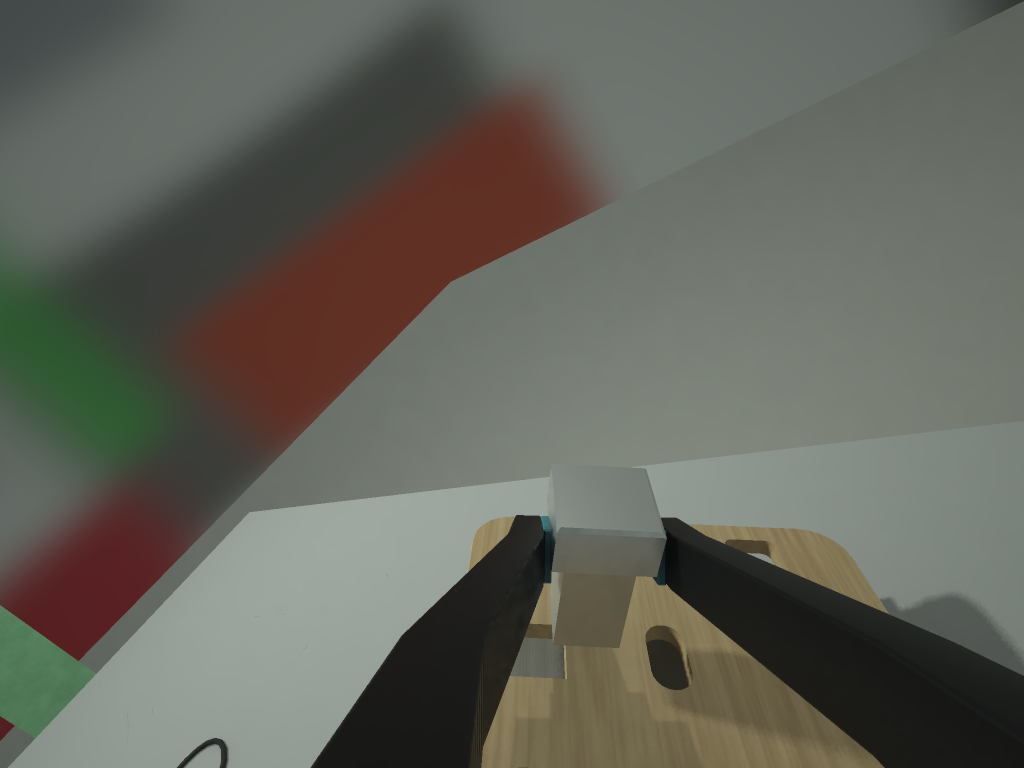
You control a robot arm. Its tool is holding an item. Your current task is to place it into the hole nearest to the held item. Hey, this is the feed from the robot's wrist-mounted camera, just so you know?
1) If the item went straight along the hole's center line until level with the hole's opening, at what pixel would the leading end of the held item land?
(579, 650)

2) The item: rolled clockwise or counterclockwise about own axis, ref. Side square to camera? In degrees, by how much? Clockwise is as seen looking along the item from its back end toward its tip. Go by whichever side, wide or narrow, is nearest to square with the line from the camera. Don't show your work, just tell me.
14° counterclockwise

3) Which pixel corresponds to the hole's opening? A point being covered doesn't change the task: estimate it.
(534, 649)

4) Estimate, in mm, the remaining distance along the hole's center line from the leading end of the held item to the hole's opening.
13.8 mm

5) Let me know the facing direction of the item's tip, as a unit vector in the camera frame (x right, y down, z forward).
[-0.06, 0.86, 0.50]

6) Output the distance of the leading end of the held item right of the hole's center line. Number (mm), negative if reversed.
+14.3

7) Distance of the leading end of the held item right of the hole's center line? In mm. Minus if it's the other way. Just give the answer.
+14.3

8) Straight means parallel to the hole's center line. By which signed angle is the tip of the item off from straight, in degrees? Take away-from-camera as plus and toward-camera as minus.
+3°

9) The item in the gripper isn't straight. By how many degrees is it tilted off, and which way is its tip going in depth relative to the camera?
3°, tip away from the camera

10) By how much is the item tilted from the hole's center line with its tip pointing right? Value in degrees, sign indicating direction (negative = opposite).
-3

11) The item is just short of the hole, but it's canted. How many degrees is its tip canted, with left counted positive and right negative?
+3°

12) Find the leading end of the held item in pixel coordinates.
(582, 620)
